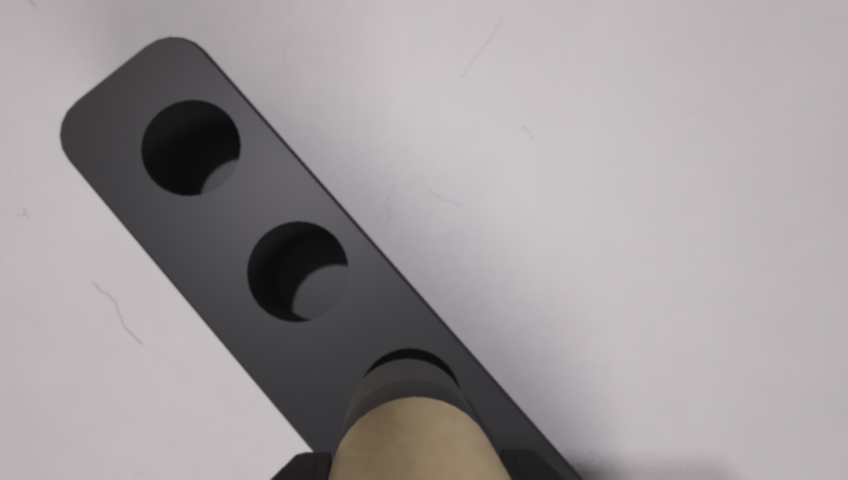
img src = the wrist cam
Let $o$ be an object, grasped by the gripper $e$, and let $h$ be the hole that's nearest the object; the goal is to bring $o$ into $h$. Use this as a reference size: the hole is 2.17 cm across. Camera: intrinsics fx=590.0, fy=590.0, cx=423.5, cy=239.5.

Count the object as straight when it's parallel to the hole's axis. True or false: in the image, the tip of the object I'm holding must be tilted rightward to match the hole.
True
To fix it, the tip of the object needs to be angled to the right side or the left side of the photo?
It needs to be angled to the right side.
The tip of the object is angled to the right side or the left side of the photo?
It is angled to the left side.
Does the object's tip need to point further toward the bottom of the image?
Yes
